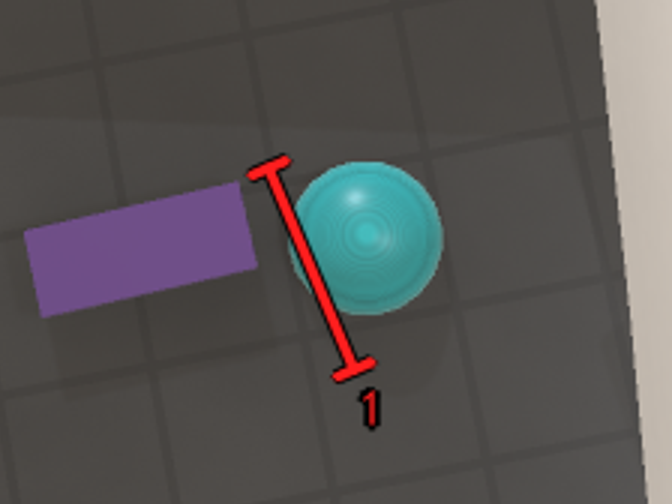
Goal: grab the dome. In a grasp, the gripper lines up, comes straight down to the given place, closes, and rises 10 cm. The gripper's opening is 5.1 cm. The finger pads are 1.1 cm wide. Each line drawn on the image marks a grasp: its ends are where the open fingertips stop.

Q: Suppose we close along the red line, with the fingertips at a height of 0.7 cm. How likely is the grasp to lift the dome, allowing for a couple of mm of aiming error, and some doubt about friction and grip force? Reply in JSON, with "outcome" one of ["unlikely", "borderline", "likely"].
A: {"outcome": "unlikely"}
